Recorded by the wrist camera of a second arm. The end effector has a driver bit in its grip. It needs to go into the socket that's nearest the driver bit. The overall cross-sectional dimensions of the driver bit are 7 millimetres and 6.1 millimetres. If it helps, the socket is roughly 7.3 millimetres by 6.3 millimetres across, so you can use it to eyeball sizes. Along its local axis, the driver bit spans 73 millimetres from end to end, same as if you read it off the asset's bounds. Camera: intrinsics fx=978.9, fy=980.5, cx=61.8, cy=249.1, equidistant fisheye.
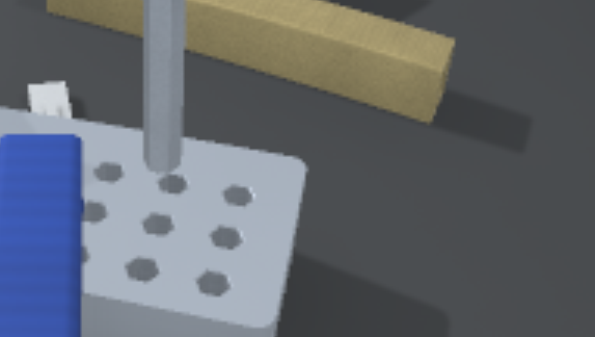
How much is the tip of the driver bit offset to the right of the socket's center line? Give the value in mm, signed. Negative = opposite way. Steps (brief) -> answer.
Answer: Tip at (162, 163), socket at (142, 268)
Gap along the axis ≈ 29.6 mm
Pushed straight in, it lands at (157, 277)
Its miss has a component of 15.0 px right
Scale that way ≈ 4.95 px/mm
Offset = 15.0 / 4.95 = 3.0 mm
=> +3.0
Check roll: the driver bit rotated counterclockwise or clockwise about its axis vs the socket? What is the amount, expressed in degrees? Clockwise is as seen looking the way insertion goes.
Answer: Hard to tell from this view: probably between 15° clockwise and 14° counterclockwise. A closer look or another angle would help.
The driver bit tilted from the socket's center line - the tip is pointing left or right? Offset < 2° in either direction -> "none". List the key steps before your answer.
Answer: Tip at (162, 163)
30 mm back along its center line: (163, 20)
If it were straight, that would be at (166, 21)
The difference has a component of 2.7 px left
At about 6.2 px/mm, that's 2.7 / 6.2 = 0.4 mm
Its upper end leans asin(0.4 / 30) = 1° that way, so its tip points right
=> none
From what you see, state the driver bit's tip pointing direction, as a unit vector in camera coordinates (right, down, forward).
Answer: [0.05, 0.71, 0.70]
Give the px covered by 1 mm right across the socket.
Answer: 4.9
